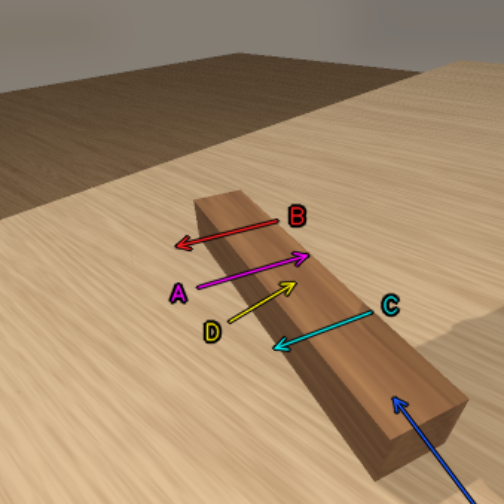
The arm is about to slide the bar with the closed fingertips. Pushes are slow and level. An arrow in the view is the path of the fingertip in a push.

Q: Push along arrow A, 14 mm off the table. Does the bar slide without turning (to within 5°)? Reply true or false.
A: false
